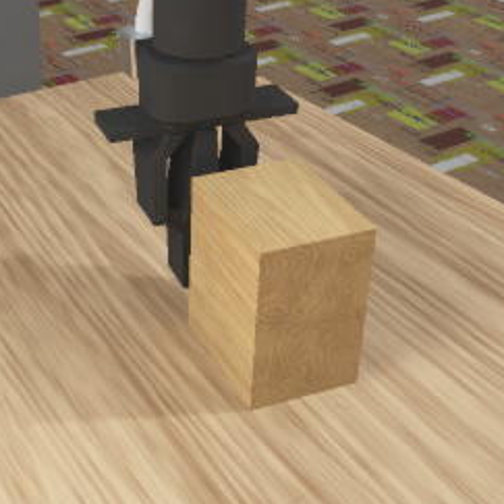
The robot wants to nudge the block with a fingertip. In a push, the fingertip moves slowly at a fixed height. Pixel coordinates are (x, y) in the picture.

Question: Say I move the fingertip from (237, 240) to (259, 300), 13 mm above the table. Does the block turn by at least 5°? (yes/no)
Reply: no

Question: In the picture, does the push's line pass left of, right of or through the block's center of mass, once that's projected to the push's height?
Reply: Through it

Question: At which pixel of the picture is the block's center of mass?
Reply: (274, 279)

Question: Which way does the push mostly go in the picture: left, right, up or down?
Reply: down
